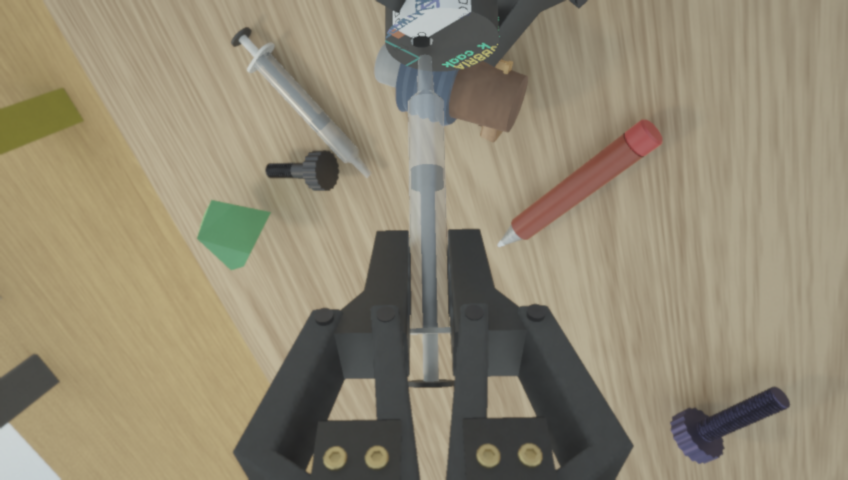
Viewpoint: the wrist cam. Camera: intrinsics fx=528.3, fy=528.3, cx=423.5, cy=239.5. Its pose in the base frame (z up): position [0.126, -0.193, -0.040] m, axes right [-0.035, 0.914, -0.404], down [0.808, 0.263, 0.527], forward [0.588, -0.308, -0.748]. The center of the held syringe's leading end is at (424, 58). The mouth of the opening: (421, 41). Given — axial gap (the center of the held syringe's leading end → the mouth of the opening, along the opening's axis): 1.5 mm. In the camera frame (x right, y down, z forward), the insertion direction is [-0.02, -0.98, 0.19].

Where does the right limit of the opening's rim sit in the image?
(432, 41)
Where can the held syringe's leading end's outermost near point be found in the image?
(424, 54)
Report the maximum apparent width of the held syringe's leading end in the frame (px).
13 px
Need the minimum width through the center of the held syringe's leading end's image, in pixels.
7 px
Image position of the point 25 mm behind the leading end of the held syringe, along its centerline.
(426, 130)
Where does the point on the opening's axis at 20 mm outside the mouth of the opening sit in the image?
(422, 101)
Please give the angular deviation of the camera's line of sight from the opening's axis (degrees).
59 degrees
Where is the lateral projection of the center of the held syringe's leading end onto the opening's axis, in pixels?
(421, 46)
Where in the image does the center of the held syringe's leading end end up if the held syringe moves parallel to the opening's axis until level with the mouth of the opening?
(424, 53)
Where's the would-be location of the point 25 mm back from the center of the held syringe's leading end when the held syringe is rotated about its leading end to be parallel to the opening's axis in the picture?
(426, 130)
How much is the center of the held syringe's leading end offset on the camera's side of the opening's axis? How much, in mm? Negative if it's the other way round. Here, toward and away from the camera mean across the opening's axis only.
-7
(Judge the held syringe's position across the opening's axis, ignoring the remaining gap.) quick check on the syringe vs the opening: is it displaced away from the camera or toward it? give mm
away from the camera, 7 mm
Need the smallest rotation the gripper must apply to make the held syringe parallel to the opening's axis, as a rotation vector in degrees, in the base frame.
[0, 0, 0]
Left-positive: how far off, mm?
-1 mm
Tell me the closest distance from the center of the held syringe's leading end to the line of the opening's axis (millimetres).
7 mm
